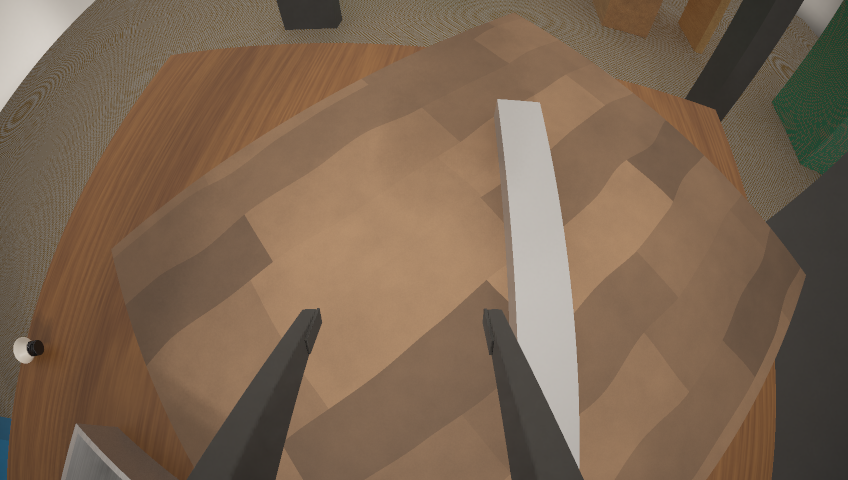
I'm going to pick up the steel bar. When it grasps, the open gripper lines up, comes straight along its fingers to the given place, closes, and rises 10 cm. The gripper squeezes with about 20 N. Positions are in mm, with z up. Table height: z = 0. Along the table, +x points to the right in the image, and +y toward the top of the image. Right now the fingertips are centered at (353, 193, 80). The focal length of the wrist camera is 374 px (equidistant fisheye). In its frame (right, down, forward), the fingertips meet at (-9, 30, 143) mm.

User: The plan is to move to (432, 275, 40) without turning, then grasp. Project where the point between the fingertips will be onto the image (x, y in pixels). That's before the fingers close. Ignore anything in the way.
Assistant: (542, 193)

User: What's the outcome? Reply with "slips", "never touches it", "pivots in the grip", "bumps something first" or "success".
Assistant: never touches it
